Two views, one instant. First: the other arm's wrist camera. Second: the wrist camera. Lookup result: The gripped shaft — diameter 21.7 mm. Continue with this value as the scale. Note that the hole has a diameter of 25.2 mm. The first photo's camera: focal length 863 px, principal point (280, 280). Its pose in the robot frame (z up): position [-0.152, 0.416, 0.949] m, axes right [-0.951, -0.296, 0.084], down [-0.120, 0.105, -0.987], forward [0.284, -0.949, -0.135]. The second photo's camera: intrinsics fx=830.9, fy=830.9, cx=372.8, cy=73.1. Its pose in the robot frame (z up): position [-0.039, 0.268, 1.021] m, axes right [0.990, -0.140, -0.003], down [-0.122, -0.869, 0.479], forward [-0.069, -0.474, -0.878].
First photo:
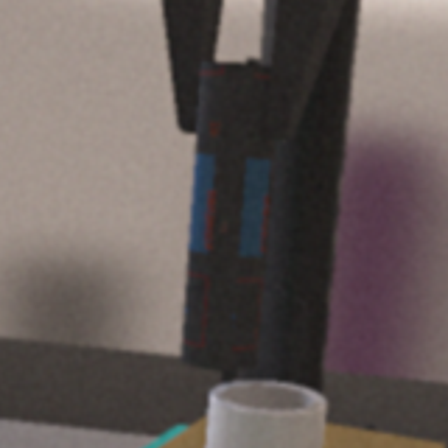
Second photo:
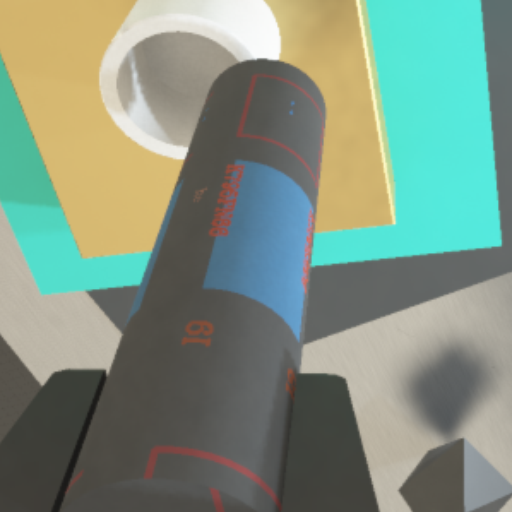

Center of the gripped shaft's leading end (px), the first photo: (219, 361)
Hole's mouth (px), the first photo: (268, 396)
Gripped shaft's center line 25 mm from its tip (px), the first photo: (225, 272)
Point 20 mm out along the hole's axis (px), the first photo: (274, 324)
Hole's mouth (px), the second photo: (184, 91)
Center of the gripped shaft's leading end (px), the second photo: (266, 111)
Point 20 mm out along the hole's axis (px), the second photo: (159, 151)
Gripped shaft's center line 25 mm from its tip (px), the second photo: (247, 195)
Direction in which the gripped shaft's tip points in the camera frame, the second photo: [0.00, -0.48, 0.88]
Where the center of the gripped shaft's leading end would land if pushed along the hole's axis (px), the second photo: (270, 92)
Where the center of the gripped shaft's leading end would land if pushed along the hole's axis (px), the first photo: (217, 385)
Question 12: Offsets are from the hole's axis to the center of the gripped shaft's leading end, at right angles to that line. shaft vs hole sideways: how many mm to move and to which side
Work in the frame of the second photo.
15.4 mm, left
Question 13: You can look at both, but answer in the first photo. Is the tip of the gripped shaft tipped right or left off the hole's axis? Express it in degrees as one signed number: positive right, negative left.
0
